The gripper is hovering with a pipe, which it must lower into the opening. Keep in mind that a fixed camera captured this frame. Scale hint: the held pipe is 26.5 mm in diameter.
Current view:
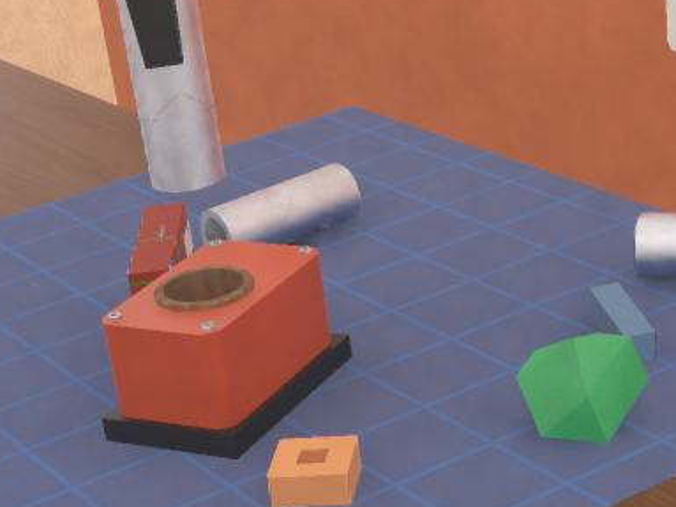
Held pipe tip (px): (188, 178)
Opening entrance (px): (203, 284)

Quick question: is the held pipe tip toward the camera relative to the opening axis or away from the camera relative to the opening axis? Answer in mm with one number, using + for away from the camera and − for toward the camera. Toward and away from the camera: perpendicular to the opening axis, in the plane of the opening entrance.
3.3
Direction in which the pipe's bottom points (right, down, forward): [0.13, 0.87, 0.47]
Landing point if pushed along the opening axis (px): (206, 281)
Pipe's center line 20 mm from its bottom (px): (179, 124)
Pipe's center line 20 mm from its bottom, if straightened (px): (179, 124)
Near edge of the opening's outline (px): (206, 300)
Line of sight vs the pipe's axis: 72 degrees
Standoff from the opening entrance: 39.1 mm
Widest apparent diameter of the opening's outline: 83 px
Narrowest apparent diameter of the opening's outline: 31 px
